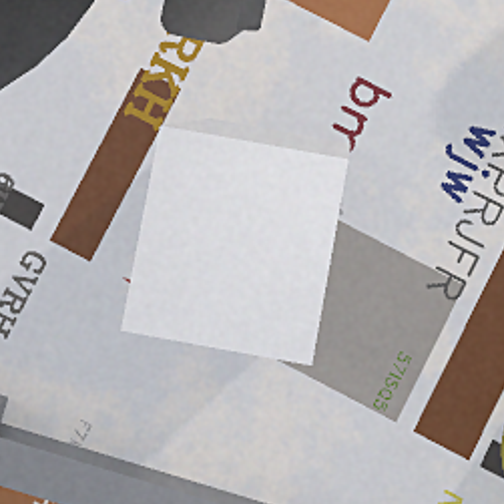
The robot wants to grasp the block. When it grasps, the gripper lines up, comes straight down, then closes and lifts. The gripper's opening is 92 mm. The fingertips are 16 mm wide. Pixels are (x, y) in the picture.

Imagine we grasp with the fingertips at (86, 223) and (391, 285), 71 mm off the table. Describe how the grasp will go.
It's held firmly, and lifts cleanly.
